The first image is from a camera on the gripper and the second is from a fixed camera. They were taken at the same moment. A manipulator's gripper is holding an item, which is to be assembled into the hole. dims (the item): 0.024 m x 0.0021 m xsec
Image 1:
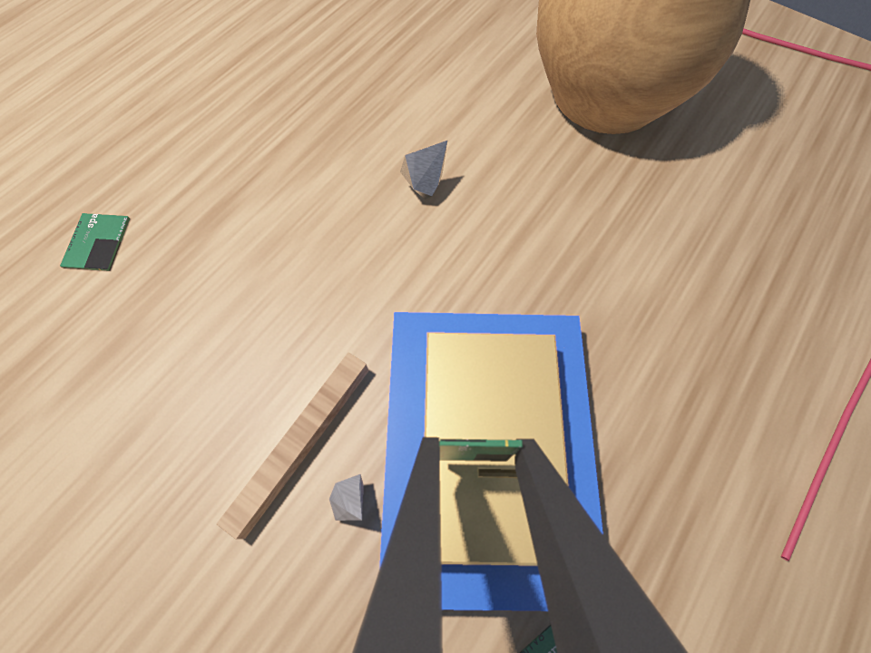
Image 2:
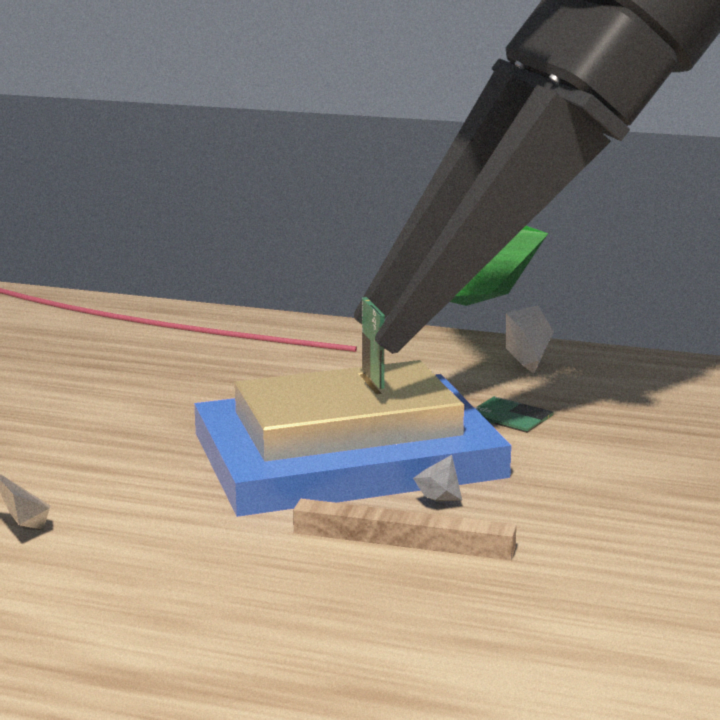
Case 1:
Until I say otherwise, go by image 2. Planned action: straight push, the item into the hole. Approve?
Not yet. Shift the item 1.0 mm left and 15.7 mm away from the camera. Then slide it straight in.
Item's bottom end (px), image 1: (472, 458)
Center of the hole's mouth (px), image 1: (512, 472)
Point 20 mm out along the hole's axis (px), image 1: (521, 466)
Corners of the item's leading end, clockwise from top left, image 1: (438, 454), (506, 455), (506, 461), (438, 460)
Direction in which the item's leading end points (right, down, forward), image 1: [-0.01, 0.39, 0.92]
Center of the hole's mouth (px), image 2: (370, 383)
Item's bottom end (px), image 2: (372, 378)
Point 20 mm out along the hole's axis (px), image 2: (370, 339)
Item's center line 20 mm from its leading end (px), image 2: (373, 333)
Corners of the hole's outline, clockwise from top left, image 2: (359, 373), (365, 372), (382, 393), (376, 393)
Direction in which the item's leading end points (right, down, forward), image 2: [0.00, 0.93, 0.37]
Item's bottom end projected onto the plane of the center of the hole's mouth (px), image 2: (372, 397)
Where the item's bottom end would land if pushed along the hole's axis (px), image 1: (470, 461)
